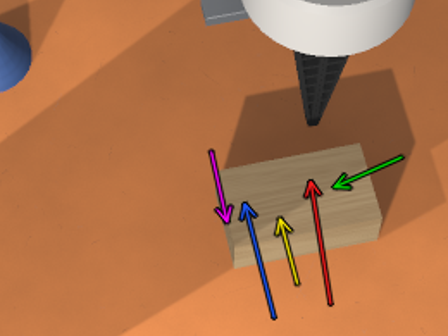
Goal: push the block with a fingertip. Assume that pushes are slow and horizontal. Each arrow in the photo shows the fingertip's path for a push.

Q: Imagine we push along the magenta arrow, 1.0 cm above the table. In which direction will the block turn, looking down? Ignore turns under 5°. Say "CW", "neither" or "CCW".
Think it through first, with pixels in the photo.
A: The push goes from [211, 151] to [226, 221].
In the photo, it goes mostly down.
The center of mass is at [297, 205].
The push's line passes left of the center of mass.
Pushing down, left of the center of mass, turns it counterclockwise.
Answer: CCW
